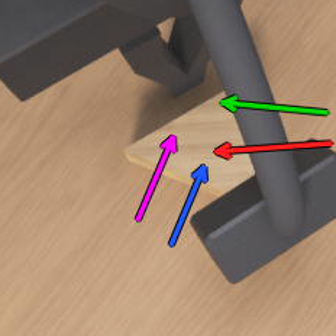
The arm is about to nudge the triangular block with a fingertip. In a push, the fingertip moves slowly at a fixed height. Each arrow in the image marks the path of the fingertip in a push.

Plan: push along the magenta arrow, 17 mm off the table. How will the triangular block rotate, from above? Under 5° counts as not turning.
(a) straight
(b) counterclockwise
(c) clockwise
c
